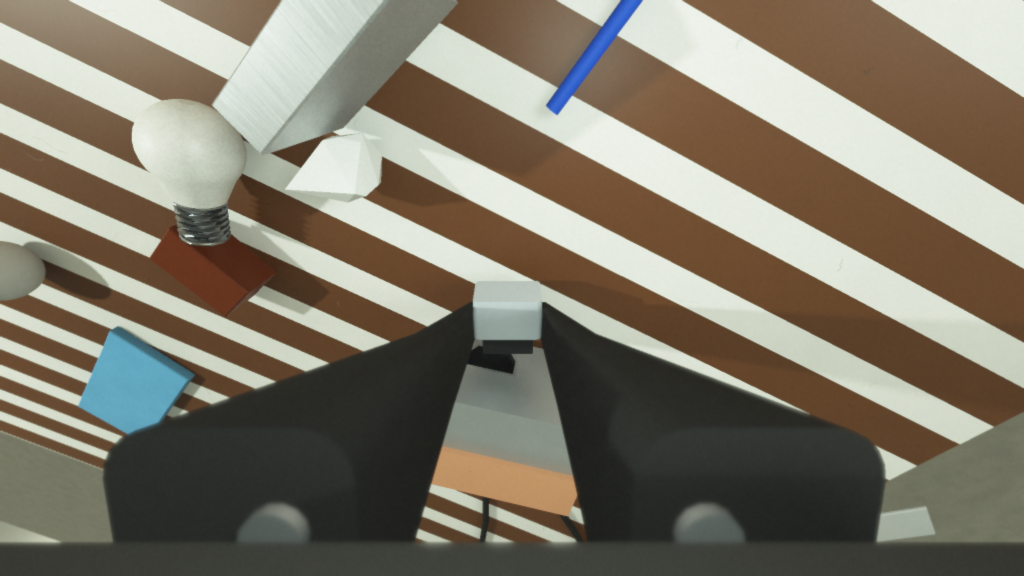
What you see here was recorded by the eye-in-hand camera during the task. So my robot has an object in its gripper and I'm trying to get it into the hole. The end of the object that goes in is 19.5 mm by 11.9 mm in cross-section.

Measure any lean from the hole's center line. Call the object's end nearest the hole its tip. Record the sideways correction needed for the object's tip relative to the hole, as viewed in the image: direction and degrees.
Left, 8°

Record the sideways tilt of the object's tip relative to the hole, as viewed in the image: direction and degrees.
Right, 8°

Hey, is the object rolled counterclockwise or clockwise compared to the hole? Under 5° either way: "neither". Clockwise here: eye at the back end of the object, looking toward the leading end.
Counterclockwise

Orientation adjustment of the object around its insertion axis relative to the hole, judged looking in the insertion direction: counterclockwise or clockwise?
clockwise

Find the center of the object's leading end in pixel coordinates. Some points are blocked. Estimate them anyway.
(508, 344)

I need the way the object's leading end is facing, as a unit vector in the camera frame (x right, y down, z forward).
[0.00, 0.85, 0.53]

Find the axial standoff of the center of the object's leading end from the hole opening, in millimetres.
9.3

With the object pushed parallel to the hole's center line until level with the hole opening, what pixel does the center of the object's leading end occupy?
(504, 361)
